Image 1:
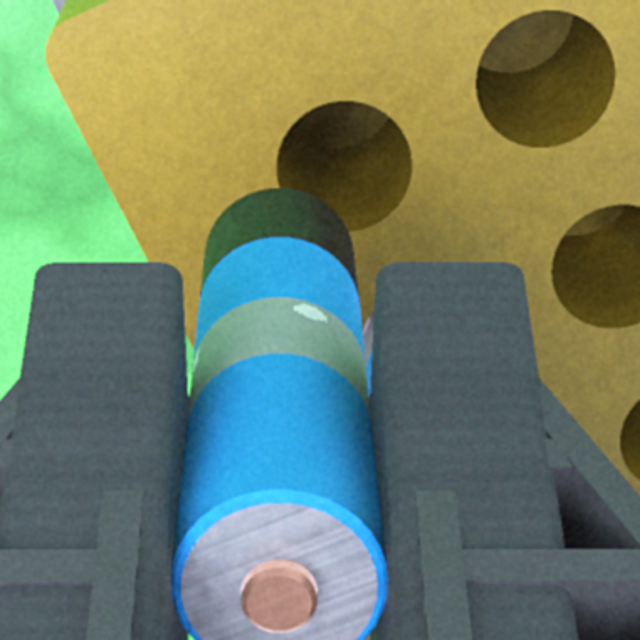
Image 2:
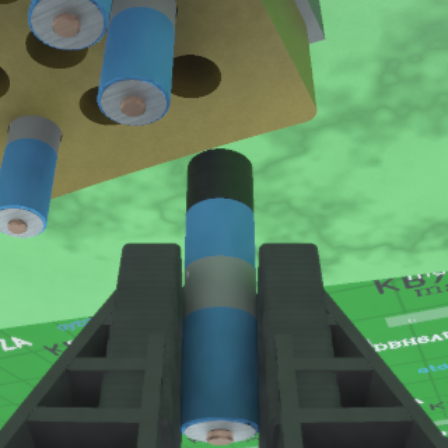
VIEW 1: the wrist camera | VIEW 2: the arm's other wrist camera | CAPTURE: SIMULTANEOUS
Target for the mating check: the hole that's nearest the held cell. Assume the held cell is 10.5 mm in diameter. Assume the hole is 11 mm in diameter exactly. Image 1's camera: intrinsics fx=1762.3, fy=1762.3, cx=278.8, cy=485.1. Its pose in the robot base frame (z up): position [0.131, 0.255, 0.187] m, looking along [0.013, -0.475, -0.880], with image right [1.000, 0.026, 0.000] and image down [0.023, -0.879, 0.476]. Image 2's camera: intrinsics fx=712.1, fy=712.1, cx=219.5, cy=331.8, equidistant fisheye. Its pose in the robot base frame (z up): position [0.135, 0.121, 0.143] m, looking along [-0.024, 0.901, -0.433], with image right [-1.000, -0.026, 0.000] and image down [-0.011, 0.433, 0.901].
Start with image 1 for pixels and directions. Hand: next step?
Shift the held cell 5 mm right and 1 mm to the far side. Then slide it straight in.
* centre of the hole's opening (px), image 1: (344, 167)
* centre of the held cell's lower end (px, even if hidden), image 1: (279, 257)
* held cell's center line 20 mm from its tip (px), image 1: (279, 378)
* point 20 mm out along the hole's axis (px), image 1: (353, 257)
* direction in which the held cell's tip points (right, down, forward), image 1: [0.00, -0.48, 0.88]
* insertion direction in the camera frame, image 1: [0.00, -0.48, 0.88]
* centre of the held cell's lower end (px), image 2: (220, 167)
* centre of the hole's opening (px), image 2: (190, 77)
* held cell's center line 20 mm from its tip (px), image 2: (220, 274)
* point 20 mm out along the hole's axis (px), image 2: (187, 162)
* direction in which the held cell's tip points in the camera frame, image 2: [0.00, -0.90, 0.43]
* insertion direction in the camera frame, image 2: [0.00, -0.90, 0.43]
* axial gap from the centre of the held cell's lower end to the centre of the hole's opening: 21 mm
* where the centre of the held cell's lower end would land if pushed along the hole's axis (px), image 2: (220, 78)
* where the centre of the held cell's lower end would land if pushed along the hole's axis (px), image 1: (279, 163)
